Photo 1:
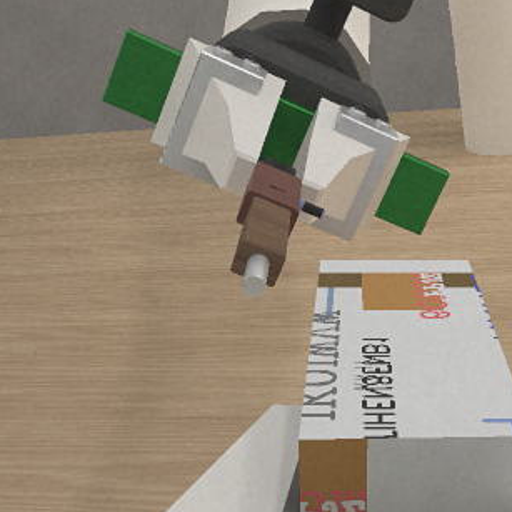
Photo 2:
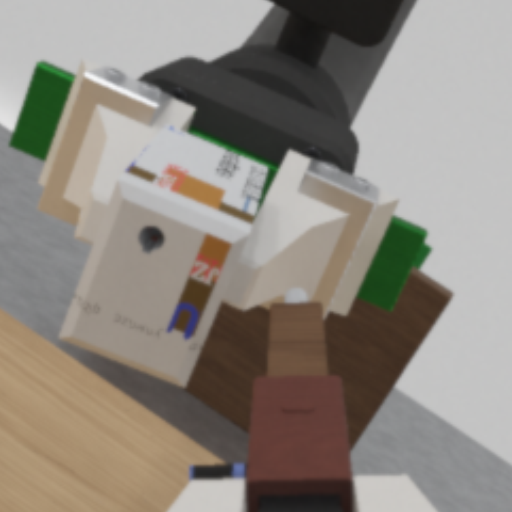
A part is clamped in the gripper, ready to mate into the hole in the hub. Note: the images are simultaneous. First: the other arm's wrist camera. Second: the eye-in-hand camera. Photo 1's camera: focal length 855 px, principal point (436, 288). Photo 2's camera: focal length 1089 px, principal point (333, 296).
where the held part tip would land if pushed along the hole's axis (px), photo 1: (252, 290)
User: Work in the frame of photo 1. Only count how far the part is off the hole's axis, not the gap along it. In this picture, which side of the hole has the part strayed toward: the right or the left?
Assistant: It has strayed toward the left.
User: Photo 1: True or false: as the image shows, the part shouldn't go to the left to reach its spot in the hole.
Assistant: True
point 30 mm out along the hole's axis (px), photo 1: (402, 237)
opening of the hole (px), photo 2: (151, 238)
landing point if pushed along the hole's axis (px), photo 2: (296, 294)
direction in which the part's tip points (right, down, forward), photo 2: [-0.04, -0.33, 0.94]
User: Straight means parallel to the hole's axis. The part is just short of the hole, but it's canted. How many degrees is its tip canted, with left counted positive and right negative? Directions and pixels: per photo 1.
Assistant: -2°
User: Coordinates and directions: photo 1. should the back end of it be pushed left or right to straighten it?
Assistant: right
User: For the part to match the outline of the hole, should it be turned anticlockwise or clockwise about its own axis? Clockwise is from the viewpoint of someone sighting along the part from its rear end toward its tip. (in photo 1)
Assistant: clockwise
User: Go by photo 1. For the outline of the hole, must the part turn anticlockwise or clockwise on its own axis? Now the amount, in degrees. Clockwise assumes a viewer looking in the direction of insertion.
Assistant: 24 degrees clockwise
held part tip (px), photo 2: (296, 298)
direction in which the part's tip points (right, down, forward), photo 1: [0.13, 0.35, -0.93]
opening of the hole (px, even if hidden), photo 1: (412, 294)
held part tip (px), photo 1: (253, 286)
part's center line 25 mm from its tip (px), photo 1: (263, 238)
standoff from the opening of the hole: 1.9 mm
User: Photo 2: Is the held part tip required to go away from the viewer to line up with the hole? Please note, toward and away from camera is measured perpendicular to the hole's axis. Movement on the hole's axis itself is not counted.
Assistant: no
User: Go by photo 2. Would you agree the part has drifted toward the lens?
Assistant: No
